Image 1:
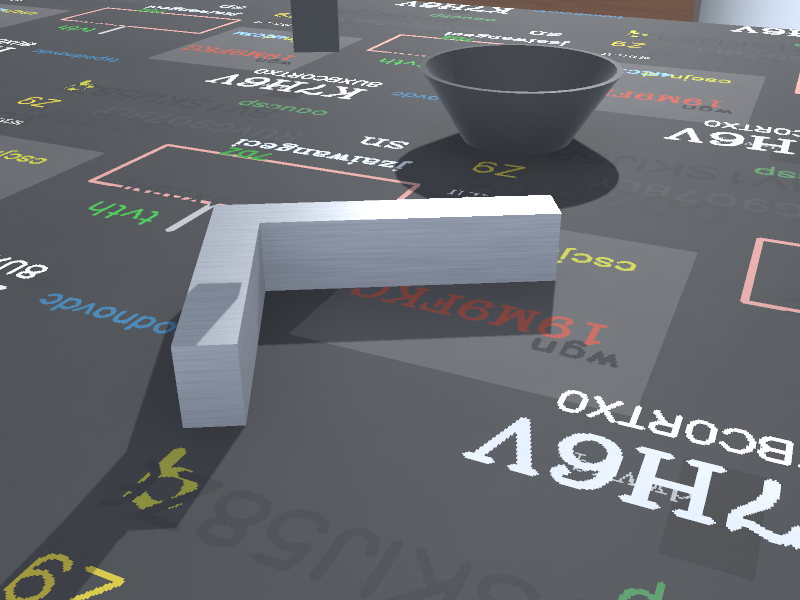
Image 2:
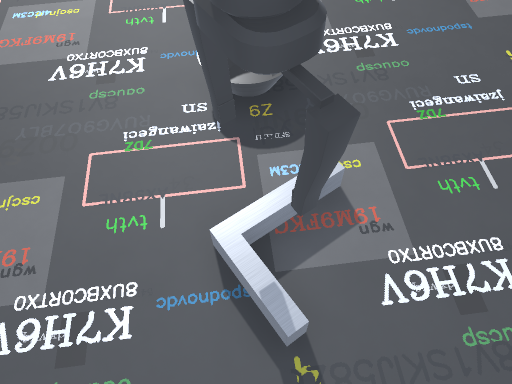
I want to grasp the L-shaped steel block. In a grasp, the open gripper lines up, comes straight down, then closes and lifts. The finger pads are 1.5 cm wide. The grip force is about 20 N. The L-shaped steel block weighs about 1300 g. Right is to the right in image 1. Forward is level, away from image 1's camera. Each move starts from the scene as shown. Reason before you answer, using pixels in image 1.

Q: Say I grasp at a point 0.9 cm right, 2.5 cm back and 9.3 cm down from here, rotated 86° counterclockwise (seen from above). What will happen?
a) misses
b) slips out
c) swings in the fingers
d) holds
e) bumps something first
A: Open fingertips: (234, 261) and (469, 262)
Their height above the table: 2.1 cm
Way in: a finger hits the L-shaped steel block at (228, 245).
Answer: e

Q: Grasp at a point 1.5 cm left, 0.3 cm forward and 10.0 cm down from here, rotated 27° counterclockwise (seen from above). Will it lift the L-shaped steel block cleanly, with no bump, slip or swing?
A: Open fingertips: (258, 212) and (348, 293)
Their height above the table: 1.4 cm
Way in: clear.
The fingers overlap it by 1.8 cm from their tips.
Width at the pads: 3.0 cm
Once gripped, the pads press on it about 25° from head-on.
Weight: about 1300 g
Center of mass: (328, 268), 2.6 cm horizontally from the middle of where it's gripped
That's more twist than the pads can resist.
Answer: No

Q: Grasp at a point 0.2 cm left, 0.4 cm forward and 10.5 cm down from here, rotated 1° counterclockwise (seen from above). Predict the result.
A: Open fingertips: (330, 217) and (328, 311)
Their height above the table: 0.8 cm
Way in: clear.
The fingers overlap it by 2.4 cm from their tips.
Width at the pads: 2.0 cm
Once gripped, the pads press on it head-on.
Weight: about 1300 g
Center of mass: (328, 268), 2.4 cm horizontally from the middle of where it's gripped
The pads can hold that.
Answer: It's held firmly, and lifts cleanly.
